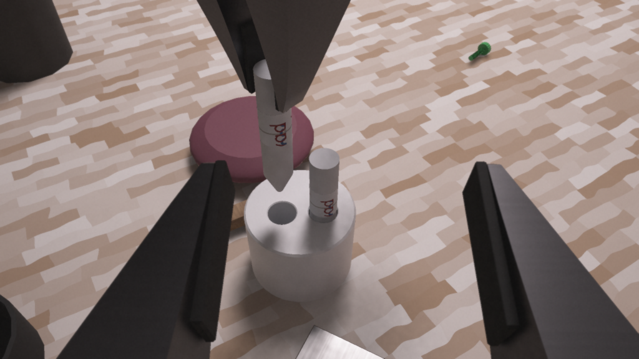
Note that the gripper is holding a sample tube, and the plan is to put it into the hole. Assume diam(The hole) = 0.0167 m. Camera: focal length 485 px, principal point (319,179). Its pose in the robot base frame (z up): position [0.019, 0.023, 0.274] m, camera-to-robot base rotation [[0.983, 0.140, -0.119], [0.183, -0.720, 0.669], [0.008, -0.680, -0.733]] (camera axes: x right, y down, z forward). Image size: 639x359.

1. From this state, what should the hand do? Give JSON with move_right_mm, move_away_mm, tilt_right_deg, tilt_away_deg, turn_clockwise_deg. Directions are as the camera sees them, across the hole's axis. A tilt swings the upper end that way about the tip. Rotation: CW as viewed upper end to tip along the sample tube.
{"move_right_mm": 0.3, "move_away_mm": -0.1, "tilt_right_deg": 0, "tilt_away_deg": 0, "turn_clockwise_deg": 0}

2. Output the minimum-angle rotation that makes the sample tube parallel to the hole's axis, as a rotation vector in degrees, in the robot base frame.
[0, 0, 0]

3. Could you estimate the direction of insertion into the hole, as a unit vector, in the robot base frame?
[0.00, 0.00, -1.00]
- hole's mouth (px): (282,212)
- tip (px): (279,189)
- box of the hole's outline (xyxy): [267, 201, 296, 224]
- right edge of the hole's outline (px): (296,211)
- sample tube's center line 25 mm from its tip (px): (277,156)
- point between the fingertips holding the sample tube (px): (273,96)
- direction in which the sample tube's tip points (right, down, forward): [-0.01, 0.68, 0.73]
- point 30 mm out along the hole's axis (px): (279,176)
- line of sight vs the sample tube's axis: 42°
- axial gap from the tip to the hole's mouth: 20.1 mm
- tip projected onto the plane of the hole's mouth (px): (281,212)
